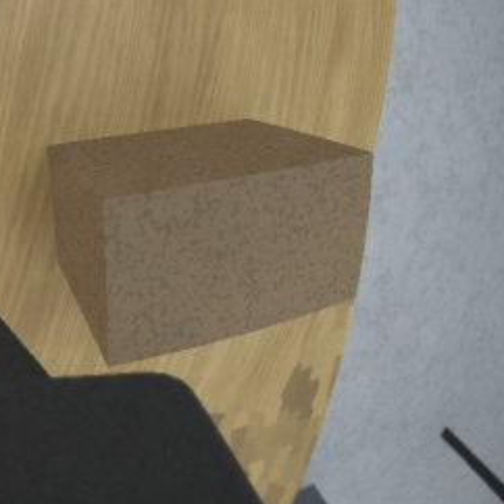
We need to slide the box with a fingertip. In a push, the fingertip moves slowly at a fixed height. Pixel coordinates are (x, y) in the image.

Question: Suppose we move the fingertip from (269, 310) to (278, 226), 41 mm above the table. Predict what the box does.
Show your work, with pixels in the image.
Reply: In the image, it goes mostly up.
The center of mass is at (200, 217). Projected to the push's height, it's at (196, 214).
The push's line passes right of the center of mass.
Pushing up, right of the center of mass, turns it counterclockwise.
Answer: It slides, and turns counterclockwise by about 15° (seen from above).
